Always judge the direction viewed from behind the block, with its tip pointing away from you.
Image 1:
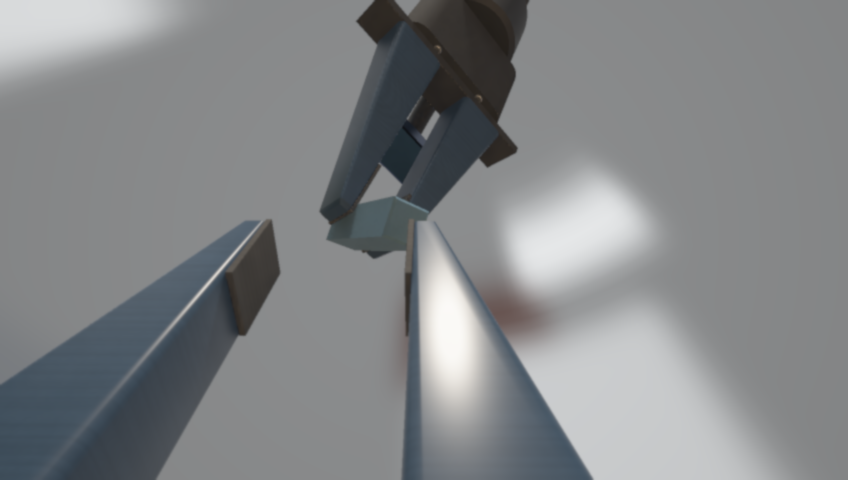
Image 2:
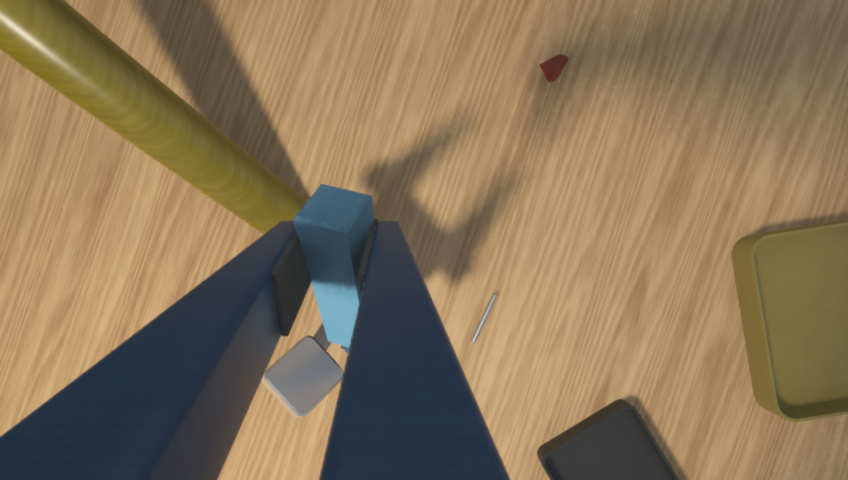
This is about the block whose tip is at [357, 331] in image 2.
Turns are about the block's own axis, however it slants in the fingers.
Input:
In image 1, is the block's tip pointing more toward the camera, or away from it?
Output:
toward
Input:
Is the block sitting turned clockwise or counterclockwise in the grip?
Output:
clockwise
